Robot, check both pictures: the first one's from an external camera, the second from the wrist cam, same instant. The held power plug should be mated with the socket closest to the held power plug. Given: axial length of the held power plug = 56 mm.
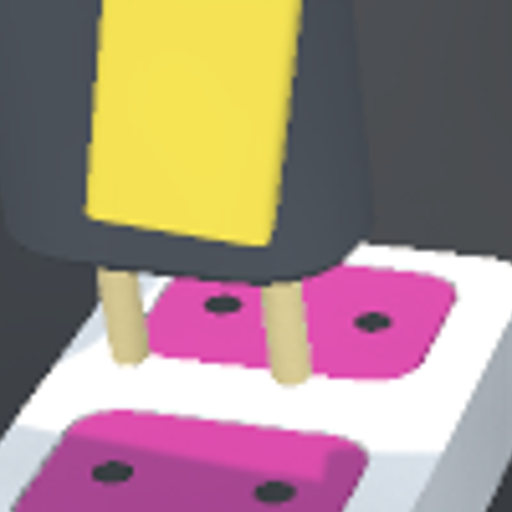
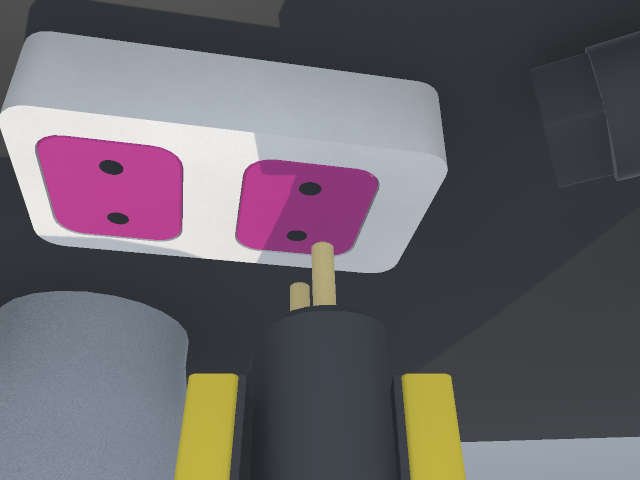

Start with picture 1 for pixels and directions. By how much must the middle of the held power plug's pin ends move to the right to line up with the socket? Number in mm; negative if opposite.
-2.8
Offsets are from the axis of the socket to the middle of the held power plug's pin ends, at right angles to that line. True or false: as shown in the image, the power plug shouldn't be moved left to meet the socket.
False
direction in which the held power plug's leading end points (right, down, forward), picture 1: [0.05, 0.78, 0.62]
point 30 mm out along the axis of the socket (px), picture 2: (301, 336)
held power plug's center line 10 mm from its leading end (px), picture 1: (199, 287)
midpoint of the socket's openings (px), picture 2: (303, 213)
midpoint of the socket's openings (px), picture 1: (193, 482)
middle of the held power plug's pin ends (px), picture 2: (310, 266)
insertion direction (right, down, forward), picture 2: [0.00, -0.85, 0.53]
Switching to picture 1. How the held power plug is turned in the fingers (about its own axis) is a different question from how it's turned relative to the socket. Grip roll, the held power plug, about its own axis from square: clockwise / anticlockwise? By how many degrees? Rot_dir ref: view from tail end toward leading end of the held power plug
15° clockwise
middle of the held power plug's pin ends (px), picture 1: (211, 368)
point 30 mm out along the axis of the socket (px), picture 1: (176, 240)
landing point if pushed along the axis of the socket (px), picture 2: (310, 205)
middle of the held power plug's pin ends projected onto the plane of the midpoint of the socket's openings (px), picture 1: (219, 491)
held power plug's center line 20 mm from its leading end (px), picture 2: (312, 358)
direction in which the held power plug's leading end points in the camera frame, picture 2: [-0.03, -0.88, 0.48]
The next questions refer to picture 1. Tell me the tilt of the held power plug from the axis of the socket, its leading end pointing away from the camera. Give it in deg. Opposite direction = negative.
1
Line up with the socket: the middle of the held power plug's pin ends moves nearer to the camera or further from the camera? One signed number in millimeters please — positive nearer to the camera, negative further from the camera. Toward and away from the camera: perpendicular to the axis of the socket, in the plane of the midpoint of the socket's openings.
-2.3
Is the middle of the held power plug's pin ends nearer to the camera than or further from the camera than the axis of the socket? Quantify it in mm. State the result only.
2.3 mm nearer
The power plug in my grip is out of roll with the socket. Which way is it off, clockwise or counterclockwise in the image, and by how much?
Clockwise, by 5°.
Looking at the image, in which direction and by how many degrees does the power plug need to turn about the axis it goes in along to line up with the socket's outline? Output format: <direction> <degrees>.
counterclockwise 5
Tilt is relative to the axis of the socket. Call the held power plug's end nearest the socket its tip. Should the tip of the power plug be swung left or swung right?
It should be swung left.
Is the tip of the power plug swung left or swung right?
It's swung right.
